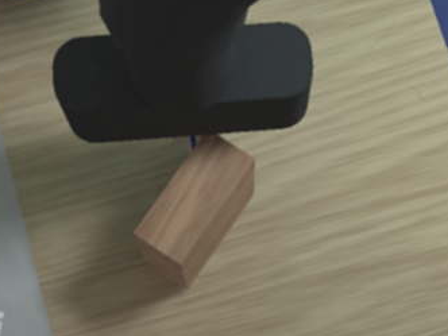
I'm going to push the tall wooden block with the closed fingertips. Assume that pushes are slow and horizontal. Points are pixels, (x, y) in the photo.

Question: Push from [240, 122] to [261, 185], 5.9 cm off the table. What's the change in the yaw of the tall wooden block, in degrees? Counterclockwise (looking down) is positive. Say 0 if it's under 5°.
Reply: -25
